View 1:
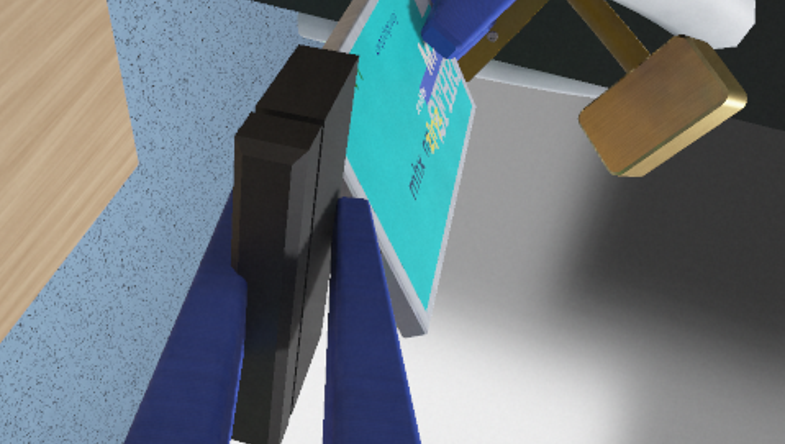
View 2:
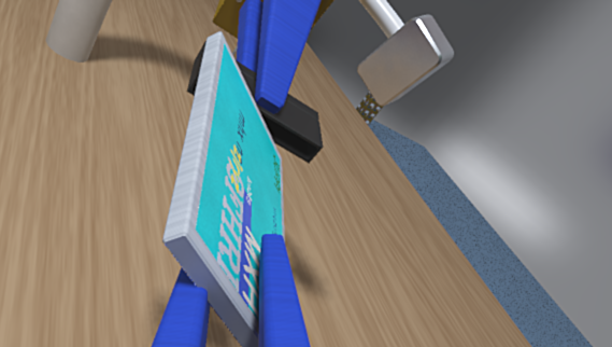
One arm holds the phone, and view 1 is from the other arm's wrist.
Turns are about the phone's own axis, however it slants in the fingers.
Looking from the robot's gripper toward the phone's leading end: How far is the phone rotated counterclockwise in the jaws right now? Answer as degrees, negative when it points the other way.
28

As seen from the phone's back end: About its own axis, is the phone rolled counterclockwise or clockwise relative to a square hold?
counterclockwise

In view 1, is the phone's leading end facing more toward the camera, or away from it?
toward
